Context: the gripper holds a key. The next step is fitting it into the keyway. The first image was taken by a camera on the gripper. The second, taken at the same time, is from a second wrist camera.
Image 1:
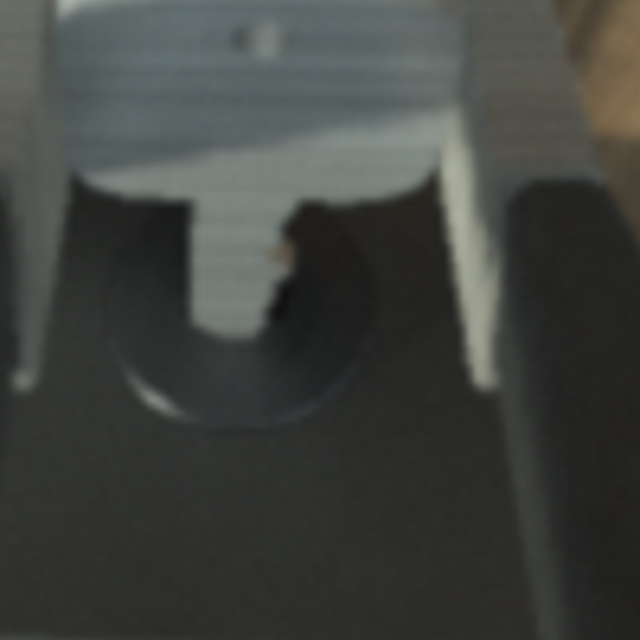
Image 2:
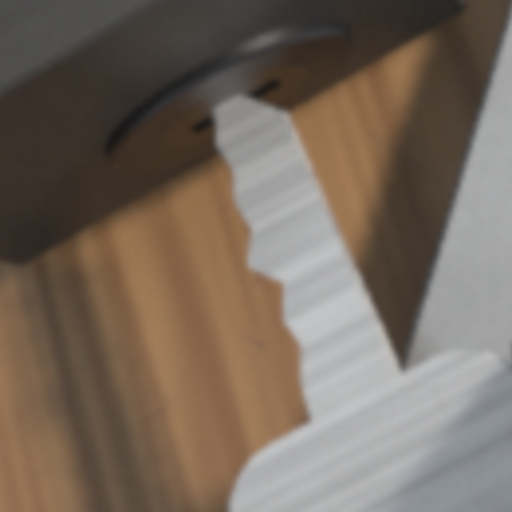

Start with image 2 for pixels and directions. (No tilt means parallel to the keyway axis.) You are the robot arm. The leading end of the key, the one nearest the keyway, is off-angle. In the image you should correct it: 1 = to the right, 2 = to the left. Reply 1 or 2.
2
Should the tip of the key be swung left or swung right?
It should be swung left.
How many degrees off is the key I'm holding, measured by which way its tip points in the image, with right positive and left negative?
2°
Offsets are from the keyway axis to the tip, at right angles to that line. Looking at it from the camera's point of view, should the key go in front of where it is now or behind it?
behind
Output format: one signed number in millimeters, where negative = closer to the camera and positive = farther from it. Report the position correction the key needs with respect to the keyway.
2
